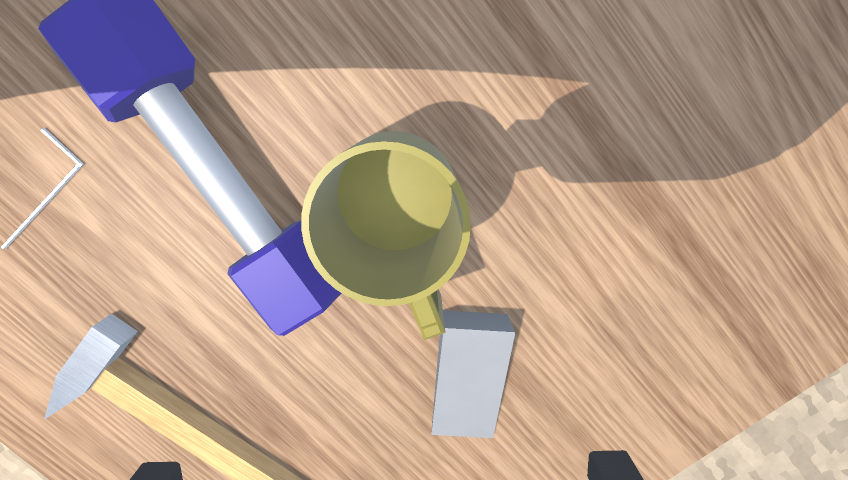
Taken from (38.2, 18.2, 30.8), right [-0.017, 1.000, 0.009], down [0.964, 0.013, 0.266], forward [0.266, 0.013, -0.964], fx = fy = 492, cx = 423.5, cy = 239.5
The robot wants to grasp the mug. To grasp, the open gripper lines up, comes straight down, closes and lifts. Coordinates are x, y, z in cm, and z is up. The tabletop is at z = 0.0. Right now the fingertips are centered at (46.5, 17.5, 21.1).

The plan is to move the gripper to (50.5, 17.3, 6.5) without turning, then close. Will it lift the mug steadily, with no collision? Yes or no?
No
